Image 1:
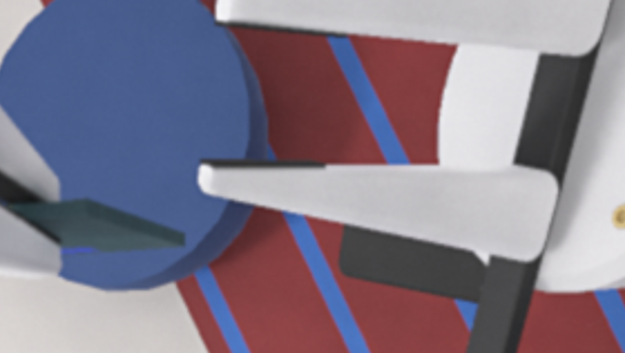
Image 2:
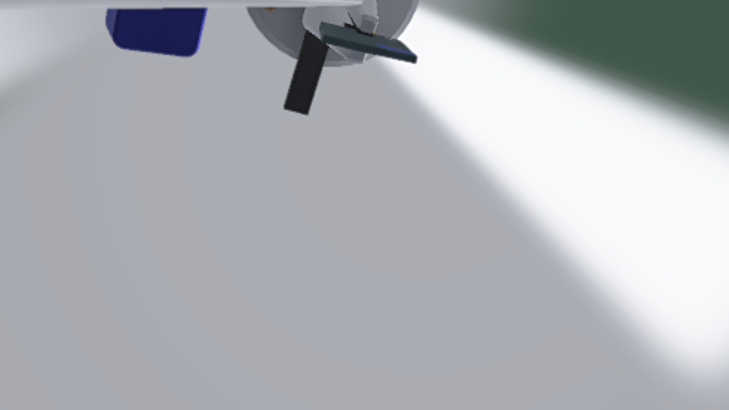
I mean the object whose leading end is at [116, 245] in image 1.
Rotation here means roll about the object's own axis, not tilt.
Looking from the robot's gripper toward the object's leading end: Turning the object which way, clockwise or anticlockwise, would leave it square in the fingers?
anticlockwise
